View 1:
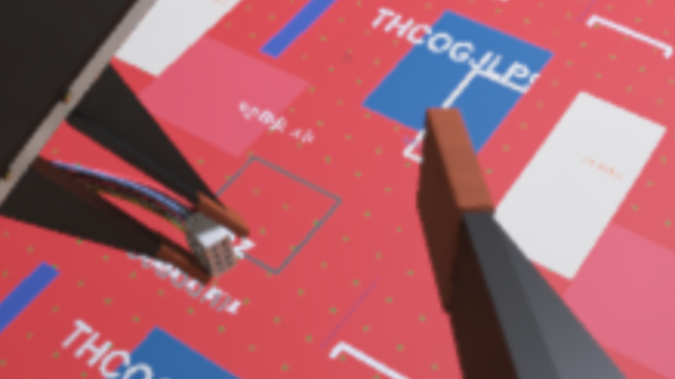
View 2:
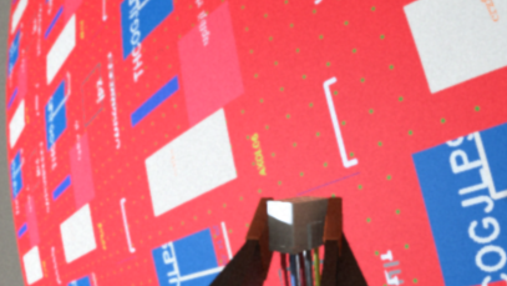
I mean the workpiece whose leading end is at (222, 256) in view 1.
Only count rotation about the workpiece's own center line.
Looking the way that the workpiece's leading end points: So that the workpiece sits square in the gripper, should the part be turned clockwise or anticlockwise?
clockwise

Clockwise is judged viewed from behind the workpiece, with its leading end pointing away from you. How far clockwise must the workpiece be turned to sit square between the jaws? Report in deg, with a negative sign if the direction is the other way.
31

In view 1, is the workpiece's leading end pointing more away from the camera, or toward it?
toward
